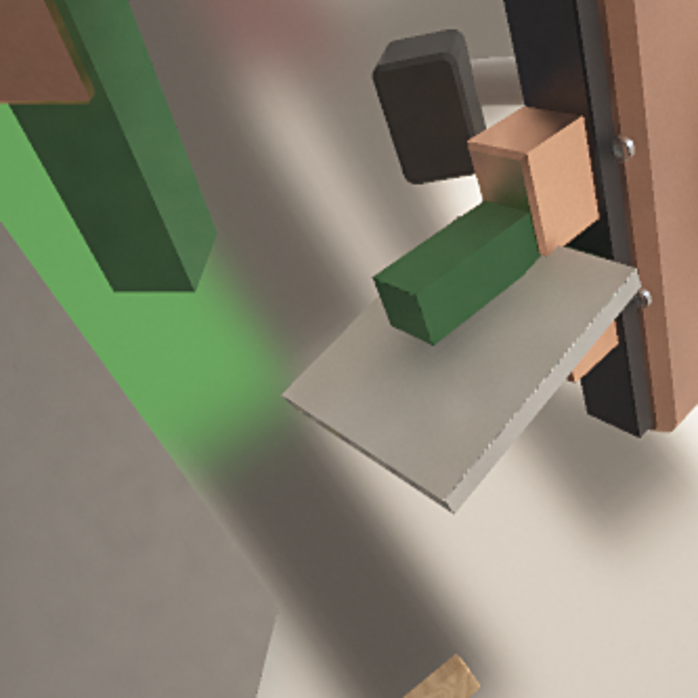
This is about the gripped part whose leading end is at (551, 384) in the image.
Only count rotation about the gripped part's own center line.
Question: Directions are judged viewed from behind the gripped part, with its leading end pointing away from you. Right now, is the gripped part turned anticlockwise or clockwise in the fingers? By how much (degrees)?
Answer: clockwise, 12 deg
